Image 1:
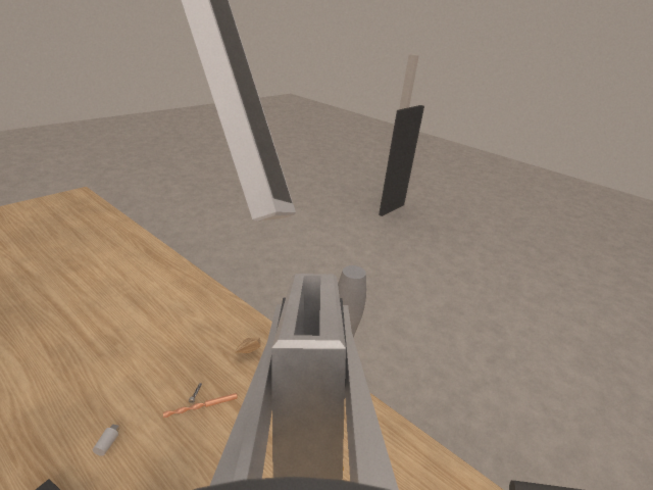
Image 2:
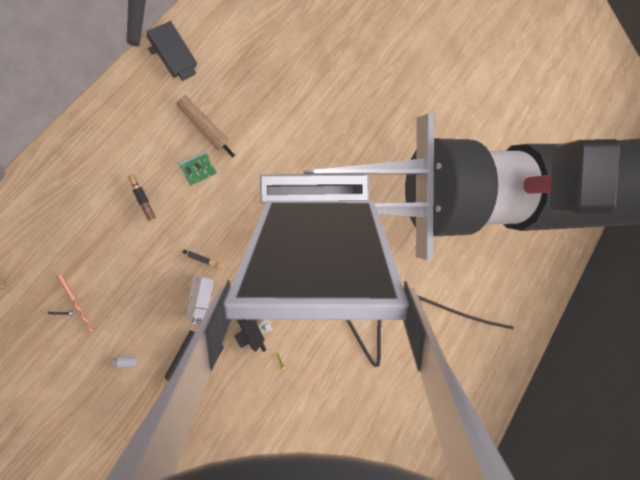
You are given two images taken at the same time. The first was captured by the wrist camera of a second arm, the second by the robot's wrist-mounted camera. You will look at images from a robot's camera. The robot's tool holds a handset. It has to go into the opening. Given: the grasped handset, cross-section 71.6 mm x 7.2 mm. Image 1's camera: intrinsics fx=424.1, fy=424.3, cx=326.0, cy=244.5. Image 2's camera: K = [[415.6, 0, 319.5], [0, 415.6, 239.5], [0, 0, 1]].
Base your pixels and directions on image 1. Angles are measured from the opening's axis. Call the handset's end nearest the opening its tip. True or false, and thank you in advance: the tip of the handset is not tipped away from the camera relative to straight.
True
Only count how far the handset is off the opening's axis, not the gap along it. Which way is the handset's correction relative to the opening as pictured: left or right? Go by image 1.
Right
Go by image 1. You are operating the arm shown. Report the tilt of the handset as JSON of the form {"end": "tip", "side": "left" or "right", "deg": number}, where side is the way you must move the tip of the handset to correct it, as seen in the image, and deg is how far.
{"end": "tip", "side": "left", "deg": 18}
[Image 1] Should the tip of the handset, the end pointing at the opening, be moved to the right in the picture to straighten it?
No
